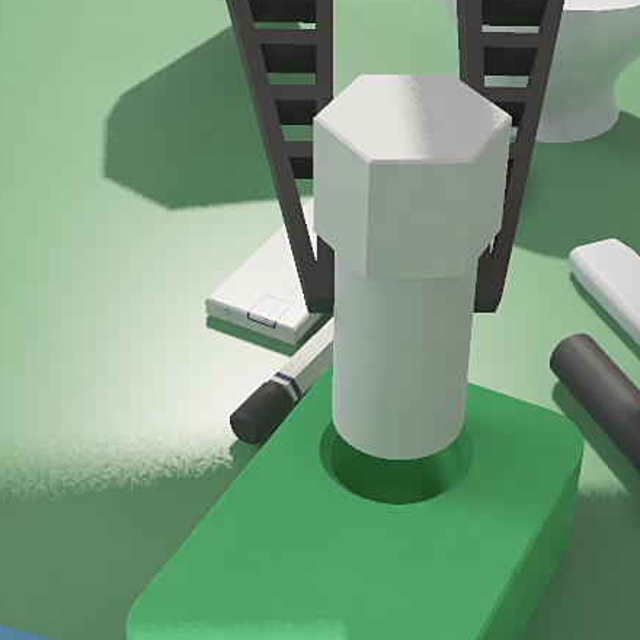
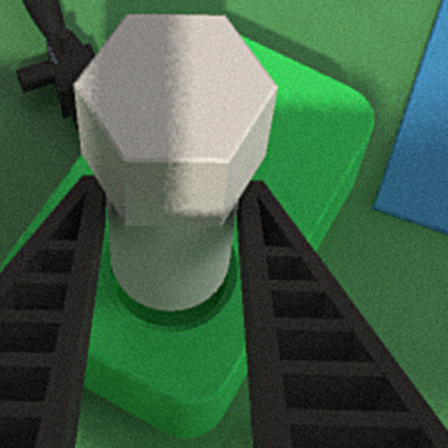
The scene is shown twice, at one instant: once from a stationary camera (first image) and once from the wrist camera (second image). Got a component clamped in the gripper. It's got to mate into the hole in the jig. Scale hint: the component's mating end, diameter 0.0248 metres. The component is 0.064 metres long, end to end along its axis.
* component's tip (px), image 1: [398, 414]
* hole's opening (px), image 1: [396, 449]
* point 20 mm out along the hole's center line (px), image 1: [400, 368]
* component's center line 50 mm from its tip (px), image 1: [409, 190]
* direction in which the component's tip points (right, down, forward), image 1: [-0.05, 0.81, 0.59]
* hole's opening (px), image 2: [169, 267]
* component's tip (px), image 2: [170, 255]
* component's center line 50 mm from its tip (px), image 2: [174, 131]
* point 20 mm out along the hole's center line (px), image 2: [171, 226]
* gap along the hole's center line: 8.2 mm
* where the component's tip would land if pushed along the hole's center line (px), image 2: [169, 271]
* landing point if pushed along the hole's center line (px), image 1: [396, 446]

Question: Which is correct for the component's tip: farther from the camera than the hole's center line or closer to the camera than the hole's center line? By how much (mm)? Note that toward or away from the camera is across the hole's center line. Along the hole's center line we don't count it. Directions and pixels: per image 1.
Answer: farther, 0.8 mm

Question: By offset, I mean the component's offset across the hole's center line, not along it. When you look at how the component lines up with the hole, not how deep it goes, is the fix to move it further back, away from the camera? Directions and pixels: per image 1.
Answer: No

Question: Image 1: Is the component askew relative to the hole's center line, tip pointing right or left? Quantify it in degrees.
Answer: right, 0.1°

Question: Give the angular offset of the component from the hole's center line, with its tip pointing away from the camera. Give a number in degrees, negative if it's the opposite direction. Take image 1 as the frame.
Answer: 0.1
